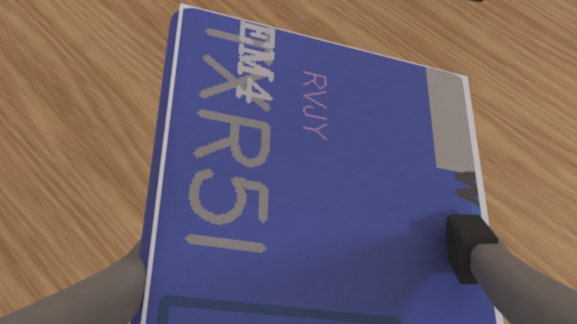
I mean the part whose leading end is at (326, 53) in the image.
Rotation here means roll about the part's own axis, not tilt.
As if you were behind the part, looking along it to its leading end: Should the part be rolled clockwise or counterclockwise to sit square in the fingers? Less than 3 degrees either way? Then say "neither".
Counterclockwise

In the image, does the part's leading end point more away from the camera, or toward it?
Away
